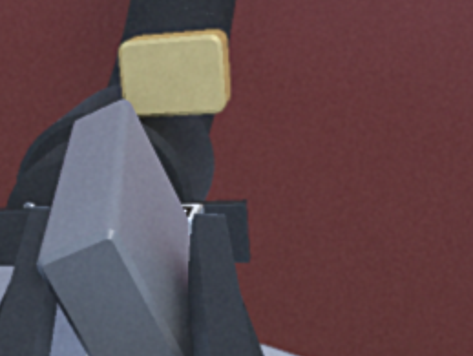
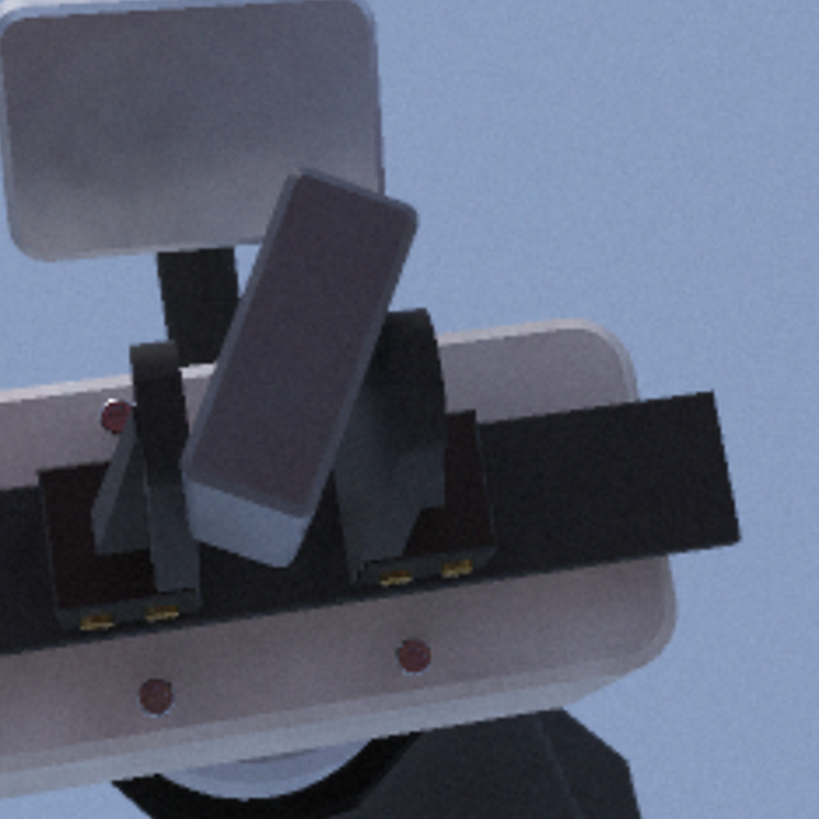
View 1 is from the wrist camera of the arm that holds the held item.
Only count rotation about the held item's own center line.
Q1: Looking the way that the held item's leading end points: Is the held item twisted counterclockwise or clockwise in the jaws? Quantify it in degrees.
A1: counterclockwise, 28°
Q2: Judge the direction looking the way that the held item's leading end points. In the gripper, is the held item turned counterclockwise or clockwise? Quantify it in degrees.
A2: counterclockwise, 28°
